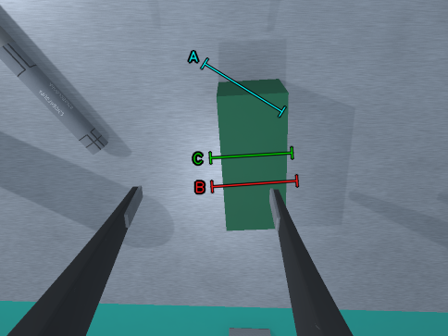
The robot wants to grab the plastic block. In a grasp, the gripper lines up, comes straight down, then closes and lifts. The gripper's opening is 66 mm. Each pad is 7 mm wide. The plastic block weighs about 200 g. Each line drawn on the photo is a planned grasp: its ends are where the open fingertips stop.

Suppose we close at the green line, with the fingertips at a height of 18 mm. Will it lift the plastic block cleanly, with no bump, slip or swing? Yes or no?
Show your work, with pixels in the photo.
Open fingertips: (210, 157) and (291, 152)
Way in: clear.
The fingers overlap it by 23 mm from their tips.
Width at the pads: 47 mm
Once gripped, the pads press on it head-on.
Weight: about 200 g
Center of mass: (252, 156), 1 mm horizontally from the middle of where it's gripped
The pads can hold that.
Answer: Yes
